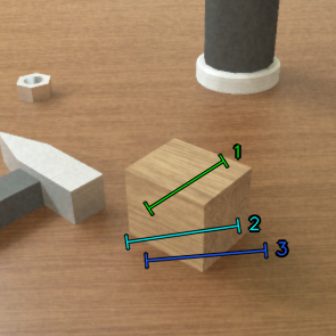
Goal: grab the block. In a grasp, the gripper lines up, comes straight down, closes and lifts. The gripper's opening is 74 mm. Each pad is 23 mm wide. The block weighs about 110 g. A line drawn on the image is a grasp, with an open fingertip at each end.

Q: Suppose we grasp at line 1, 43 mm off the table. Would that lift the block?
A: Yes
